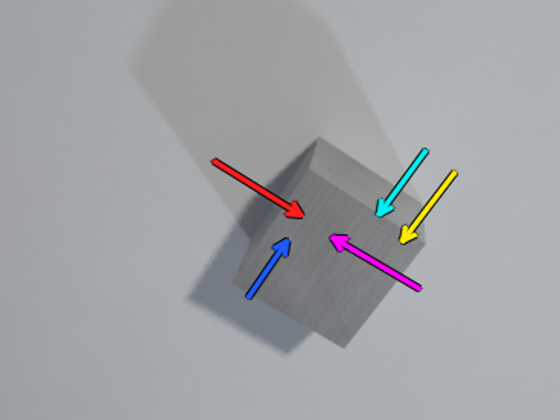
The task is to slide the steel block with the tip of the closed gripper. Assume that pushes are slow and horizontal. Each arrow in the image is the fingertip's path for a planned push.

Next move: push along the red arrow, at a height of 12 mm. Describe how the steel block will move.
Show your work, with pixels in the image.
The push goes from (214, 161) to (300, 215).
In the image, it goes mostly right.
The center of mass is at (331, 242). Projected to the push's height, it's at (333, 234).
The push's line passes through the center of mass.
Pushing right, through the center of mass, slides it with almost no turn.
Answer: It slides along with almost no turn.
